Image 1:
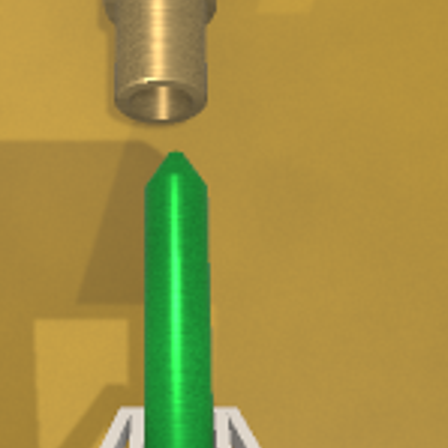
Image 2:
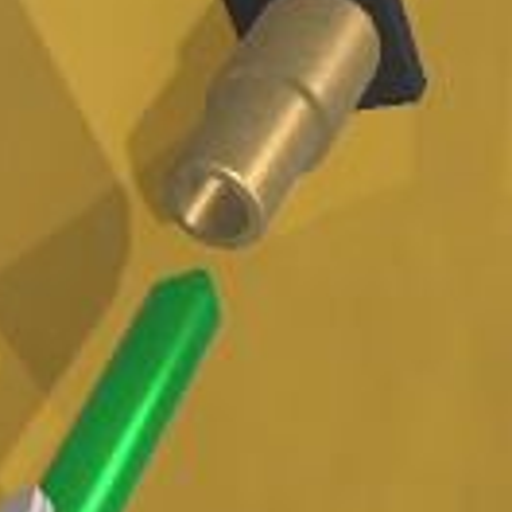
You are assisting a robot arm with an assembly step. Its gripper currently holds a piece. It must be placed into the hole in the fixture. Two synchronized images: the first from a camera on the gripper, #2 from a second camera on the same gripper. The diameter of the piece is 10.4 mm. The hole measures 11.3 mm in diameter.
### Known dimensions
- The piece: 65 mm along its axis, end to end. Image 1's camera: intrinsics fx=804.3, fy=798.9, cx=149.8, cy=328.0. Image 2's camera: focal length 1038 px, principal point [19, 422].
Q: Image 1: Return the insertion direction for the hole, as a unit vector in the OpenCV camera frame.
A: [0.00, -0.97, 0.23]
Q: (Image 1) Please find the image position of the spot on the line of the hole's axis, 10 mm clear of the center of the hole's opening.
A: [161, 156]
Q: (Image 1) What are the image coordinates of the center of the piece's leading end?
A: [175, 155]
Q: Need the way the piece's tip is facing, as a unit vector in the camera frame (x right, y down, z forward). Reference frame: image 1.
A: [0.00, -0.96, 0.29]
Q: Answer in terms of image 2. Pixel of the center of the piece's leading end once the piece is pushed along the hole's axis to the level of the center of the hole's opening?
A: [236, 220]
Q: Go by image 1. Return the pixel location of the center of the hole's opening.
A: [160, 103]
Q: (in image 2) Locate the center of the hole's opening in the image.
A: [211, 208]
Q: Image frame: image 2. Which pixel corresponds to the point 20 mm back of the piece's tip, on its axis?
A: [141, 385]
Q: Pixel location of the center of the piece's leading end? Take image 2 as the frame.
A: [201, 276]
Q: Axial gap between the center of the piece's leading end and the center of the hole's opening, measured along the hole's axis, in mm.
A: 11.3 mm
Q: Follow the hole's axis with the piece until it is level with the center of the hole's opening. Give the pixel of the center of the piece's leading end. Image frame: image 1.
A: [175, 94]
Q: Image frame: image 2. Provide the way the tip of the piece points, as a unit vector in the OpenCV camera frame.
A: [0.46, -0.75, 0.47]
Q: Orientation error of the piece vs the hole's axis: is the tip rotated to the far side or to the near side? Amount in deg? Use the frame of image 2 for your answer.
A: 3 degrees to the far side
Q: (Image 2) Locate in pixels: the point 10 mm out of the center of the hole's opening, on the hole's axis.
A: [180, 257]
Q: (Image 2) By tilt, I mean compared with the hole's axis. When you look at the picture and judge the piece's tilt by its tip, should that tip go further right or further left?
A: The tip should go further right.
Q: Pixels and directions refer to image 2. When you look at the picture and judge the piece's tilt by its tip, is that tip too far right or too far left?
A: The tip is too far left.
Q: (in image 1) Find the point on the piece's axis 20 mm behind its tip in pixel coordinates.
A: [176, 268]
